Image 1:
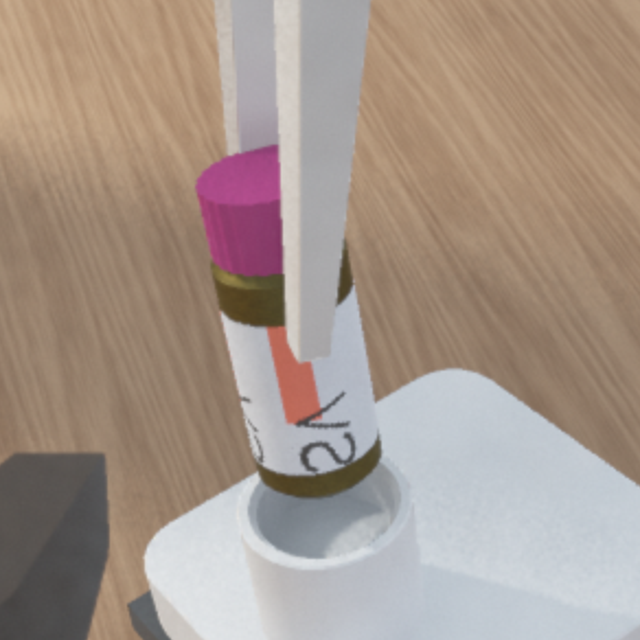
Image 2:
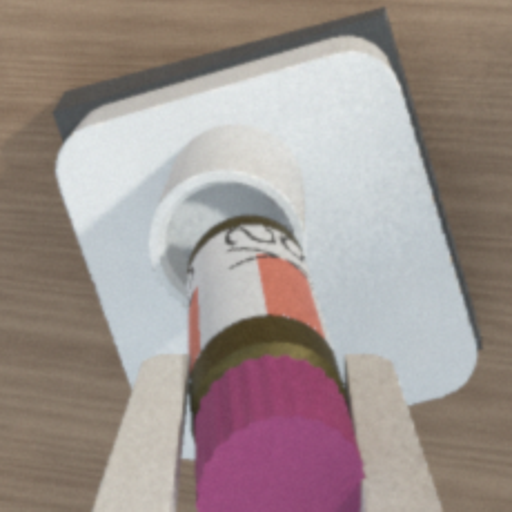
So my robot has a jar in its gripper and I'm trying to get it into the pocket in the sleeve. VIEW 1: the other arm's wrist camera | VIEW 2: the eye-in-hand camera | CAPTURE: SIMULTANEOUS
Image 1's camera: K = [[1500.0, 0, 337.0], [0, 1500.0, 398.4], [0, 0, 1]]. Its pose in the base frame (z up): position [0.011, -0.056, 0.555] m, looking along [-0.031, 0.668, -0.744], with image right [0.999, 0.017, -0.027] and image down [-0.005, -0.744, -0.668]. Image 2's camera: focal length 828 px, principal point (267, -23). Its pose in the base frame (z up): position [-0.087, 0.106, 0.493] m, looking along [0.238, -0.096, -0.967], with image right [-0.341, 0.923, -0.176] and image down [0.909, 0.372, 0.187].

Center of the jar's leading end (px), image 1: (321, 466)
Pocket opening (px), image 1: (324, 502)
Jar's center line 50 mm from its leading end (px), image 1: (269, 208)
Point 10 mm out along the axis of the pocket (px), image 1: (316, 460)
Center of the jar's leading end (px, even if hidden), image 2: (245, 265)
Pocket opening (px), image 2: (226, 247)
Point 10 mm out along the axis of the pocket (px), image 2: (222, 272)
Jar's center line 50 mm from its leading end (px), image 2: (276, 458)
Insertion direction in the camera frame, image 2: [0.03, -0.15, 0.99]
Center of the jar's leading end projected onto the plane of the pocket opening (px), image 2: (247, 254)
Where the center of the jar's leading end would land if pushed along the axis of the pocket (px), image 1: (324, 485)
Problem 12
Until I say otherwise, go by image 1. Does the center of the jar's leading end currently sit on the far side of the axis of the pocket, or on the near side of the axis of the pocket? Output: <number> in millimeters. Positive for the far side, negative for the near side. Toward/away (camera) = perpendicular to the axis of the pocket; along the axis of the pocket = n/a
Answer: 4.2
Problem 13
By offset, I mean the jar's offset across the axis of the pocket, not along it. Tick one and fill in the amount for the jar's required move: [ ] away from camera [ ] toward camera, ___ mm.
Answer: Toward camera, 4.2 mm
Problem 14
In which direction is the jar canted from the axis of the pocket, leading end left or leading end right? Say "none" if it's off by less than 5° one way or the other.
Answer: none
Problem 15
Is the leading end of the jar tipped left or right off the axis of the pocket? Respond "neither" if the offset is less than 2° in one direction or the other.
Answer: neither
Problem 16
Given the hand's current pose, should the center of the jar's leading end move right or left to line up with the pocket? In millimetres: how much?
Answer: Left, 0.5 mm
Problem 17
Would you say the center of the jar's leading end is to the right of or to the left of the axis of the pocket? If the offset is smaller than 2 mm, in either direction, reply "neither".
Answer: neither
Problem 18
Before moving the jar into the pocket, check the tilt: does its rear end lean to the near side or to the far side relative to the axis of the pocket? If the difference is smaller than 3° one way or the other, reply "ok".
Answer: Far side
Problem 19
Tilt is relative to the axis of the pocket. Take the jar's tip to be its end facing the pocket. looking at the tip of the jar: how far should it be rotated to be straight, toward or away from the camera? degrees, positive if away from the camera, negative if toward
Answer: +8°
